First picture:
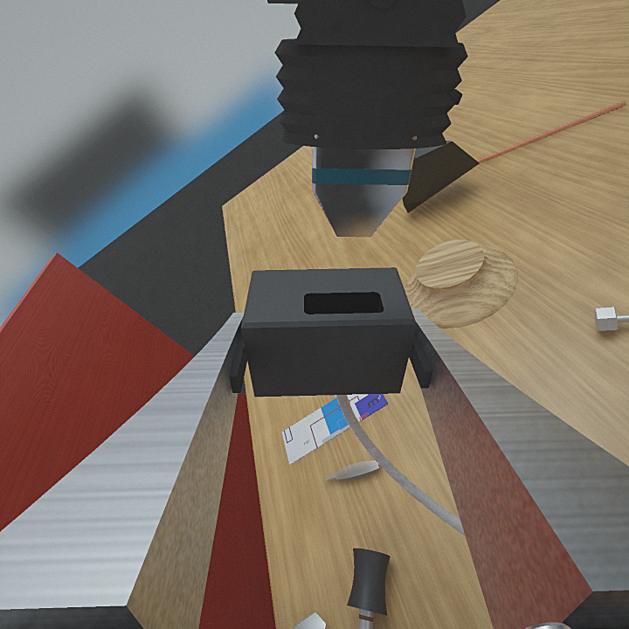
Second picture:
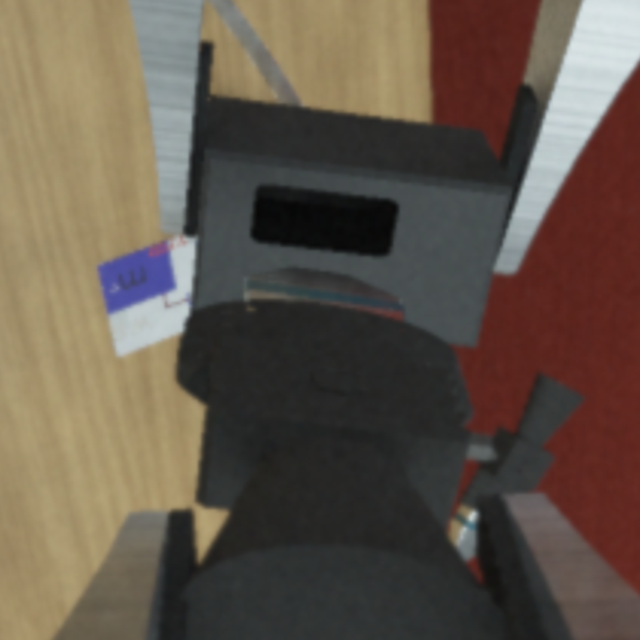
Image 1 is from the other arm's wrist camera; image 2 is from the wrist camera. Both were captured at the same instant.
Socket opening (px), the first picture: (342, 302)
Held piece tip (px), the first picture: (353, 233)
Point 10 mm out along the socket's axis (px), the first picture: (344, 274)
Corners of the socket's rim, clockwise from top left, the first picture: (303, 293), (379, 291), (384, 312), (303, 314)
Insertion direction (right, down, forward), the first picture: [0.01, 0.76, 0.65]
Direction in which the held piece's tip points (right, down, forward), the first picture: [-0.01, 0.74, 0.68]
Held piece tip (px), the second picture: (317, 281)
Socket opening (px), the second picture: (324, 221)
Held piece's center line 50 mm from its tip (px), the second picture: (329, 443)
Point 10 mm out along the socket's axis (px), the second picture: (327, 244)
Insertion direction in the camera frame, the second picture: [-0.04, -0.55, 0.83]
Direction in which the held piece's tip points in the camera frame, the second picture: [-0.02, -0.52, 0.85]
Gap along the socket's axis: 21.8 mm
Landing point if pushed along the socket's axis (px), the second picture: (311, 228)
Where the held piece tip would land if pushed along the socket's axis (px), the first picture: (349, 299)

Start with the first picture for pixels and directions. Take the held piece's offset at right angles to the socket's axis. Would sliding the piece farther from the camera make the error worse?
Yes

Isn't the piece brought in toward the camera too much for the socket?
No

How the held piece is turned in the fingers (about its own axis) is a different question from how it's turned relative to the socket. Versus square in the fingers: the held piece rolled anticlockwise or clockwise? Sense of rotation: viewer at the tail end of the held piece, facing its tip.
Clockwise

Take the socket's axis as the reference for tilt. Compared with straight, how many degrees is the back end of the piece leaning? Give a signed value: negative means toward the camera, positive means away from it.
-2°

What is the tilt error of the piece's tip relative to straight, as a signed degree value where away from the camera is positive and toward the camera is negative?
+2°

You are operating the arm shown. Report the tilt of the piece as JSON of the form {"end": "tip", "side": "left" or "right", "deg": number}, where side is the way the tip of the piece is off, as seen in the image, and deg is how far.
{"end": "tip", "side": "left", "deg": 2}

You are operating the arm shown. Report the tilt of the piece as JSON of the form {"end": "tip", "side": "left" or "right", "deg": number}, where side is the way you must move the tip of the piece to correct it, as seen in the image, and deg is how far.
{"end": "tip", "side": "right", "deg": 2}

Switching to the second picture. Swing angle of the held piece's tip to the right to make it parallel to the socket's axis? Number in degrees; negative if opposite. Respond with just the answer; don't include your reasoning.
-1
